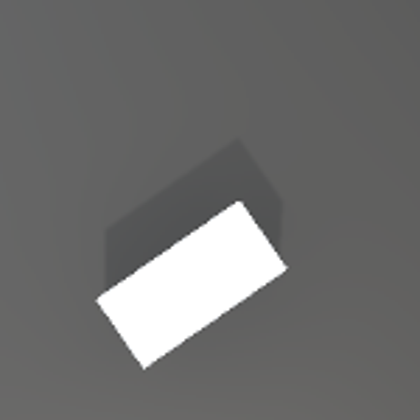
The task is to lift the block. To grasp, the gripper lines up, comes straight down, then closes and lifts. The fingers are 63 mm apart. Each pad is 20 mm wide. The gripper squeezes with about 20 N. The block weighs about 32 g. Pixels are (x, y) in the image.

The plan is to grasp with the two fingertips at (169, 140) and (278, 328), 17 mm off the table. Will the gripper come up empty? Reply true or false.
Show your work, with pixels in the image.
Way in: clear.
The fingers overlap it by 15 mm from their tips.
Width at the pads: 25 mm
Once gripped, the pads press on it head-on.
Weight: about 32 g
Center of mass: (191, 283), 17 mm horizontally from the middle of where it's gripped
The pads can hold that.
Answer: false
